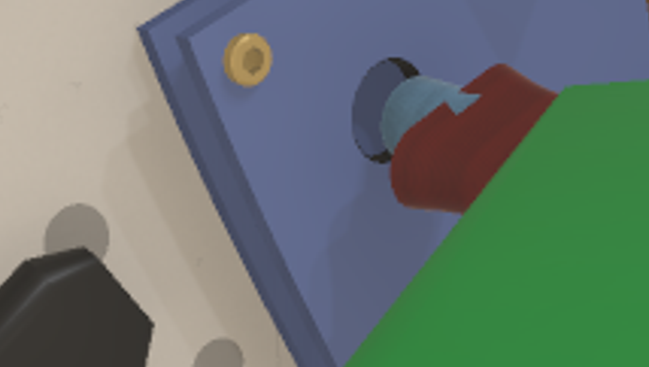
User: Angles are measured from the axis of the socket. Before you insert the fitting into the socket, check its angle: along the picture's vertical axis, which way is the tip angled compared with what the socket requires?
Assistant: Up

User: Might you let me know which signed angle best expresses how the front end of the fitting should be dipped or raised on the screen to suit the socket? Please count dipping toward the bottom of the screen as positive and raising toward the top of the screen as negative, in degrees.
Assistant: +4.6°

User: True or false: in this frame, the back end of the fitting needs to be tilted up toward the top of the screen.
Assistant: True

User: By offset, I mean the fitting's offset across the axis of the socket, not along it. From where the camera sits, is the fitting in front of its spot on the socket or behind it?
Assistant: behind

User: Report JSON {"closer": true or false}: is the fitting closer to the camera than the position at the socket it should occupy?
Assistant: {"closer": false}

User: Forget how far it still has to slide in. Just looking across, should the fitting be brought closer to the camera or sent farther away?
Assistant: closer
